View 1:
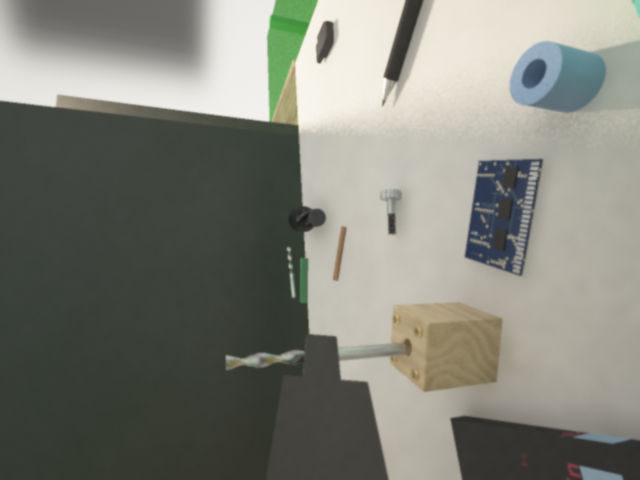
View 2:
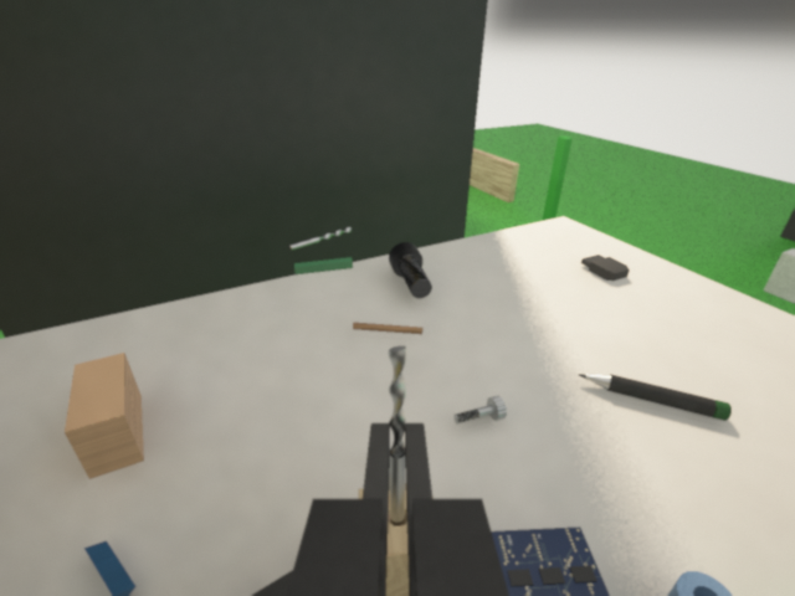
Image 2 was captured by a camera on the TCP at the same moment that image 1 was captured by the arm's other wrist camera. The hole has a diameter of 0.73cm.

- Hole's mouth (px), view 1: [406, 346]
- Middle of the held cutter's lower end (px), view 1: [404, 348]
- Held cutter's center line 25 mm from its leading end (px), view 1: [354, 352]
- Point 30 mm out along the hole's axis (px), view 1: [347, 351]
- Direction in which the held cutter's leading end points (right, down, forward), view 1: [0.96, 0.02, 0.28]
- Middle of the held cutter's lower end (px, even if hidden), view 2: [397, 516]
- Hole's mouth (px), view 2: [398, 516]
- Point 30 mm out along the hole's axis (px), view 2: [399, 466]
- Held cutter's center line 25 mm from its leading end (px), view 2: [397, 472]
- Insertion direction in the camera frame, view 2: [-0.01, 0.86, 0.52]
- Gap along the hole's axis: 1.9 mm
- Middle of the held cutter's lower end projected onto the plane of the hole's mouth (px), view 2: [397, 519]
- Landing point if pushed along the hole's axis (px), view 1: [408, 348]
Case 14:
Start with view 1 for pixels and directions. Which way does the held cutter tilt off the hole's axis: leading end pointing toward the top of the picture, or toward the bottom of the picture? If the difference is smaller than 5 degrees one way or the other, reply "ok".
ok
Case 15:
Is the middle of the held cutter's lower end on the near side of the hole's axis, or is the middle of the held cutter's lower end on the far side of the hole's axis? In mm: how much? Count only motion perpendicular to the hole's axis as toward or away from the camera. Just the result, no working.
Near side, 0.7 mm
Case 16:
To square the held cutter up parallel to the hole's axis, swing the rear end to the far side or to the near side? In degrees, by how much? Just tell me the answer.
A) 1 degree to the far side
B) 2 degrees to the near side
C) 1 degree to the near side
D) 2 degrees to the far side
B
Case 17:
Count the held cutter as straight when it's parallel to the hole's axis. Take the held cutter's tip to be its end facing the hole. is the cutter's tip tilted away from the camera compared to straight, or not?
no
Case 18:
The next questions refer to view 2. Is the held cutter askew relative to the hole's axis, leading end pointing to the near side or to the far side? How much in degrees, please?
Near side, 2 degrees
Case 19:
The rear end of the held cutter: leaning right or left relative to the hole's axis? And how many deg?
Left, 1 degree
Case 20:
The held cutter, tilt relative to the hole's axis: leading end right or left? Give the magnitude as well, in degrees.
Right, 1 degree
